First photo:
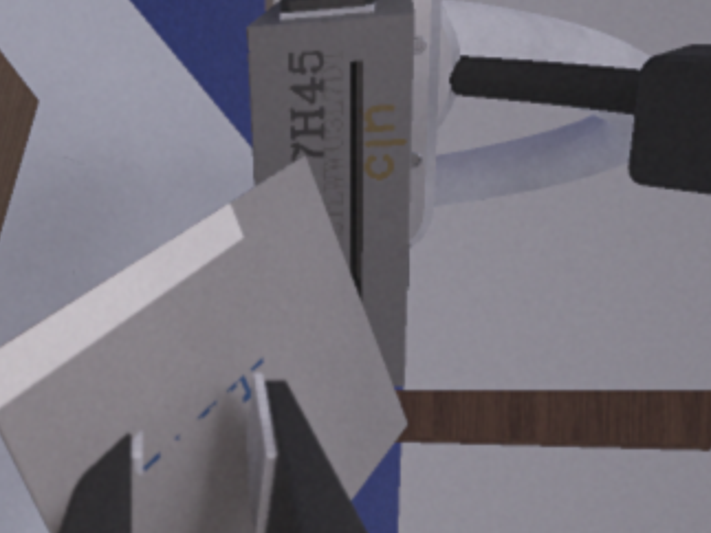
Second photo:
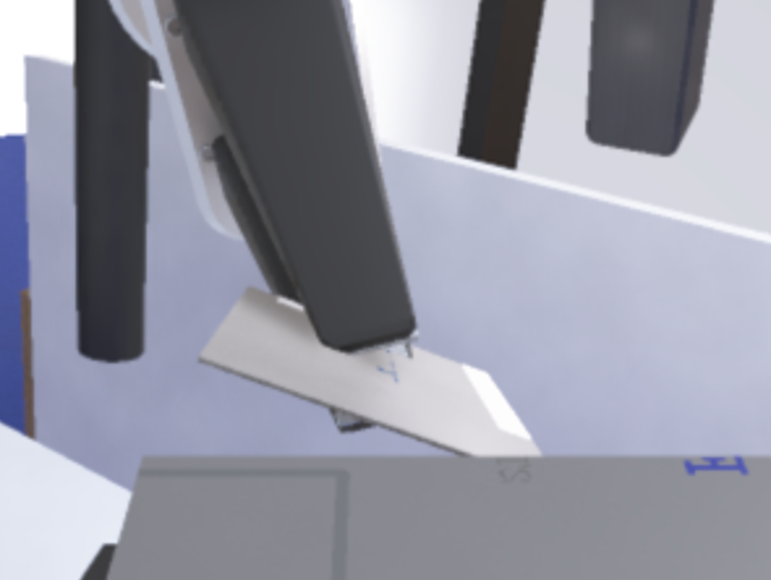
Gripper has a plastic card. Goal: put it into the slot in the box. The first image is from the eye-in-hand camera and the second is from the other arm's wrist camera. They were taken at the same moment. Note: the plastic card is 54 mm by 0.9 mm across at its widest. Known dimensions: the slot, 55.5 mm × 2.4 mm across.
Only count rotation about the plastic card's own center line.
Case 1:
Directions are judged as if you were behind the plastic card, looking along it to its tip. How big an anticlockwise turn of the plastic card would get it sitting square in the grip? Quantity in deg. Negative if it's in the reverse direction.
-29
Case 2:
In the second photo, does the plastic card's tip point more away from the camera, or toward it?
Toward
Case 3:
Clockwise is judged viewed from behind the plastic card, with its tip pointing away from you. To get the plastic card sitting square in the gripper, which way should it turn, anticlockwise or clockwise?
Clockwise
